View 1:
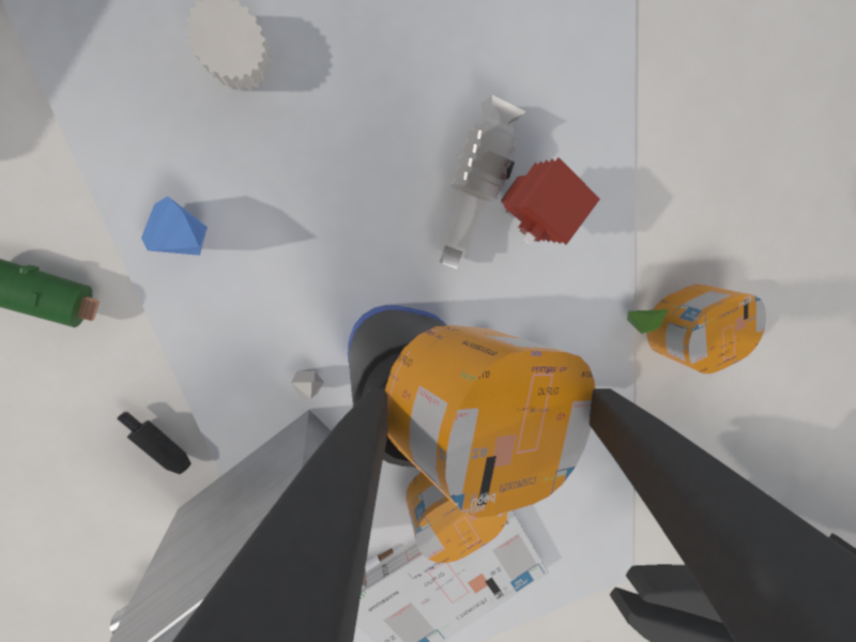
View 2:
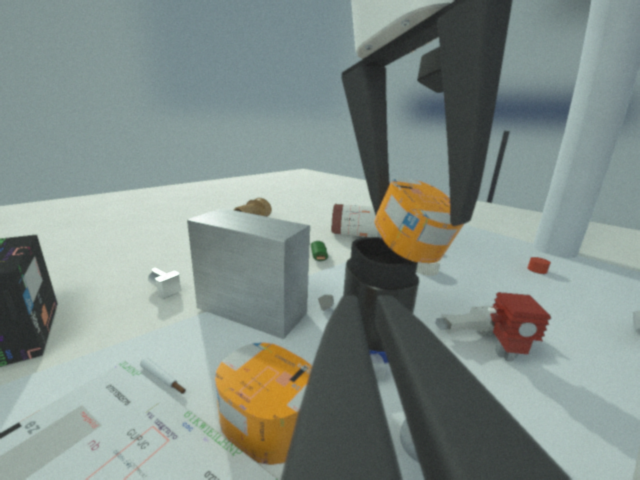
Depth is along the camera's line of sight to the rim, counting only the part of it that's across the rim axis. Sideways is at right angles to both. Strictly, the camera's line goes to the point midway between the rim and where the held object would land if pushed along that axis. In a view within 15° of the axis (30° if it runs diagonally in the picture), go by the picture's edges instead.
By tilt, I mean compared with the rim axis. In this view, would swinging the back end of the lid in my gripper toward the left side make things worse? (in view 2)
No
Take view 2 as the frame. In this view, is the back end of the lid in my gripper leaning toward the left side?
No
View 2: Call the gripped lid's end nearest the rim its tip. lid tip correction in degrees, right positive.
16.3
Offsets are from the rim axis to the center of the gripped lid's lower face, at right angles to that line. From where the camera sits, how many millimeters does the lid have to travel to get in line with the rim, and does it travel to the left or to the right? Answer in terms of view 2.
16.0 mm, to the left
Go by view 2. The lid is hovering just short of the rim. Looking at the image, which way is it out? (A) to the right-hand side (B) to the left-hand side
A
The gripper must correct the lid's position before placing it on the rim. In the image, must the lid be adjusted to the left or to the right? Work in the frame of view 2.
To the left
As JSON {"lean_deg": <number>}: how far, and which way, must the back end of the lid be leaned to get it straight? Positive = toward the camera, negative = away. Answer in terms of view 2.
{"lean_deg": -11.0}
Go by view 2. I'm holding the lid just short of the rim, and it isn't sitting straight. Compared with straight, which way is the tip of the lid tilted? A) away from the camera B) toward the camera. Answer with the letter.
A
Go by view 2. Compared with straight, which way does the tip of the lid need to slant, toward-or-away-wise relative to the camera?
Toward the camera
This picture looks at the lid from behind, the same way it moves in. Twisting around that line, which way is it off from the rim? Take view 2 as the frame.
Counterclockwise.
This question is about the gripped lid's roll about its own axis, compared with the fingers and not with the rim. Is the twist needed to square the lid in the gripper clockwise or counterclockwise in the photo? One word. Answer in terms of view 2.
counterclockwise
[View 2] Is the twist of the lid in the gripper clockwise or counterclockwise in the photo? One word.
clockwise
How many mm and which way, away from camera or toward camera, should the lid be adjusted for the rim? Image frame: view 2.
8.8 mm toward the camera.
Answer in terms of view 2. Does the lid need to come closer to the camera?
Yes.
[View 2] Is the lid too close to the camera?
No.
